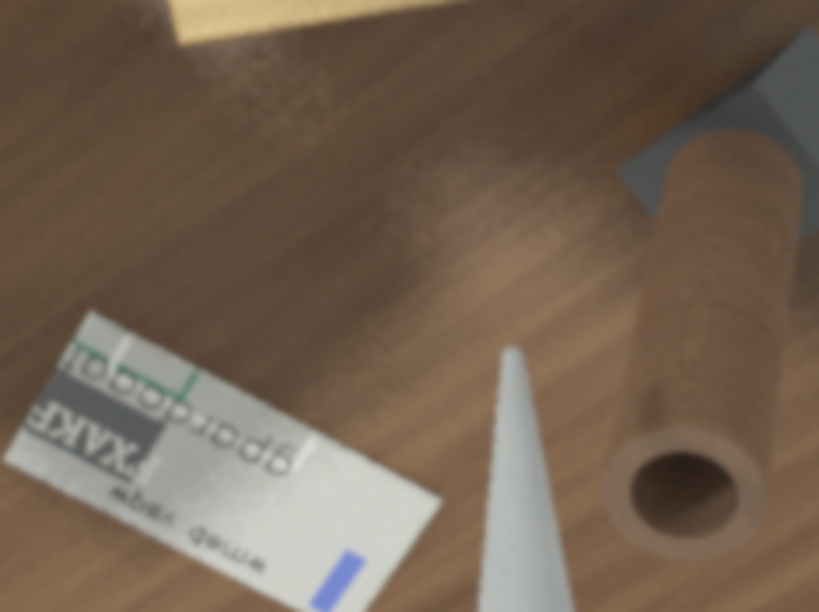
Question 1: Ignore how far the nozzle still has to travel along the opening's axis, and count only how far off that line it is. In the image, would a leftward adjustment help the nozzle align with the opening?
No

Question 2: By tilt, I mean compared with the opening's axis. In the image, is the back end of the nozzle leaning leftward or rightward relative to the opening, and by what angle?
Rightward, 10.6°

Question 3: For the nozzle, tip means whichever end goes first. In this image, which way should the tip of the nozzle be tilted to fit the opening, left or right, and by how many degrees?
Right, 10.6 degrees

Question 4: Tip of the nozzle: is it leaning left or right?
Left.

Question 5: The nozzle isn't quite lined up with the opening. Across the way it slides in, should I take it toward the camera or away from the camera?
away

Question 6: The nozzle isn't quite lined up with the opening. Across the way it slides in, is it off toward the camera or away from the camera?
toward
